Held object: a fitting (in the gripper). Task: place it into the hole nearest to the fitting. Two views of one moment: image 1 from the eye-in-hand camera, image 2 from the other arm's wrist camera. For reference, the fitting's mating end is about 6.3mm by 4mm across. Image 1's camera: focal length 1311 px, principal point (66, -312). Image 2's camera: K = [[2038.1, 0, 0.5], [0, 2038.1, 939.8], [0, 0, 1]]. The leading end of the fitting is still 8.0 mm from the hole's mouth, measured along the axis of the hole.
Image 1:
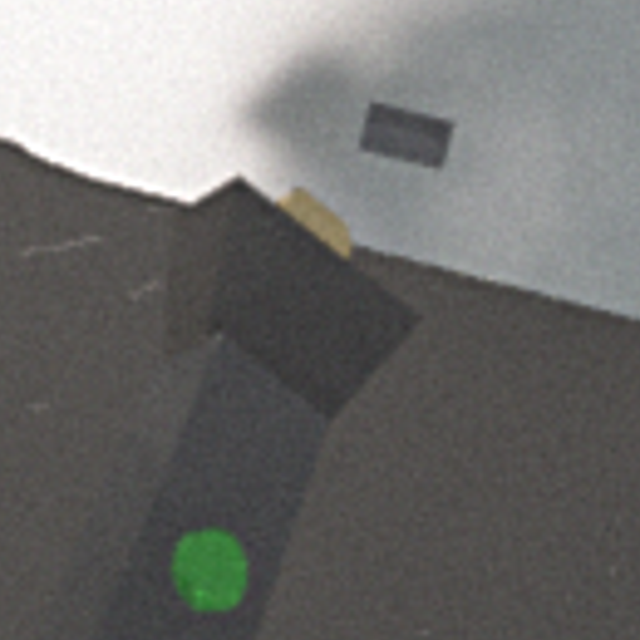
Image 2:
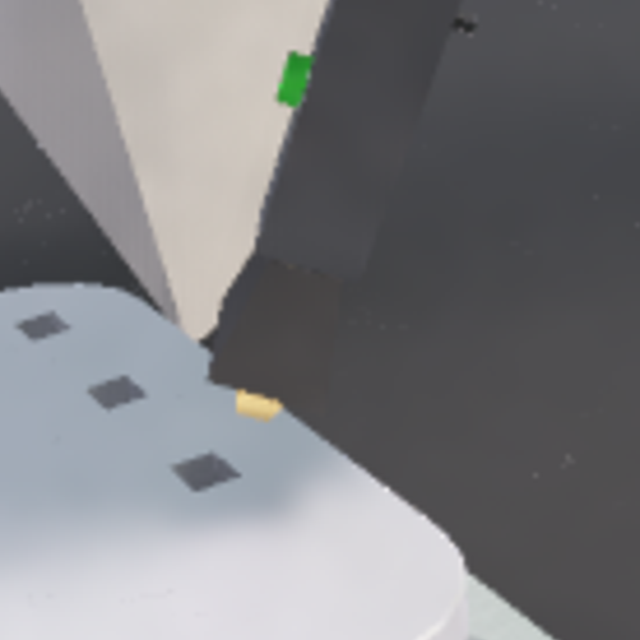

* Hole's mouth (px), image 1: (406, 135)
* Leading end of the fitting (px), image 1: (313, 209)
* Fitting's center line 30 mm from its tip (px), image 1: (161, 592)
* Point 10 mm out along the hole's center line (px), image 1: (409, 211)
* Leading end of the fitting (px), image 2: (254, 406)
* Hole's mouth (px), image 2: (204, 471)
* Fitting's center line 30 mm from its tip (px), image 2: (363, 87)
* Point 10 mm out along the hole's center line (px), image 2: (188, 375)
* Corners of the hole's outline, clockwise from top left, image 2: (168, 467), (213, 451), (242, 476), (195, 492)
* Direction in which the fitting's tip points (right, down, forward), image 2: [-0.22, 0.71, 0.67]
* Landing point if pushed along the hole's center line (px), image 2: (265, 484)
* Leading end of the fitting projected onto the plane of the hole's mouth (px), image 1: (316, 149)
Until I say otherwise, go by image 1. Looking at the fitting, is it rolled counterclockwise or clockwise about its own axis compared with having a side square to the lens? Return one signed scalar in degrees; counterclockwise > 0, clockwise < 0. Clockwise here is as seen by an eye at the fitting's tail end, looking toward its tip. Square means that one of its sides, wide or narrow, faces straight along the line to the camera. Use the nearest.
-23
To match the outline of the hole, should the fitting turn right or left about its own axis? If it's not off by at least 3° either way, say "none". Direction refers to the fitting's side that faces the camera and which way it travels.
Left
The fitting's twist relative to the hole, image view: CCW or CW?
CW
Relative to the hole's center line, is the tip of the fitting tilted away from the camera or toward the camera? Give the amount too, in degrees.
Toward, 19°
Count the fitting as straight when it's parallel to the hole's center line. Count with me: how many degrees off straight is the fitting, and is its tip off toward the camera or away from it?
19 degrees, toward the camera.
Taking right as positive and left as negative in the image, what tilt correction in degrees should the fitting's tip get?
-17°
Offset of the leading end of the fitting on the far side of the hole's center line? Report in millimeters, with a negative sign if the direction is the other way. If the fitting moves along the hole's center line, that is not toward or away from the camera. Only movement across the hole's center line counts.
2.1
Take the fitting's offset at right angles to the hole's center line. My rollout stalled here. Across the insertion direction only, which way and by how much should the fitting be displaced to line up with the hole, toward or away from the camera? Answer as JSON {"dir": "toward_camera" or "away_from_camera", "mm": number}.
{"dir": "toward_camera", "mm": 2.1}
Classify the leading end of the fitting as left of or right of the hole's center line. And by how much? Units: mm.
Left, 7.4 mm
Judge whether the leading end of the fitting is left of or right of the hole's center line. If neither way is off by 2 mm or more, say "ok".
Left
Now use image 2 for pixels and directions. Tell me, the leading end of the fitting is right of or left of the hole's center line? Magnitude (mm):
Right, 5.6 mm
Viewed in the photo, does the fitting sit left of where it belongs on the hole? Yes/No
No
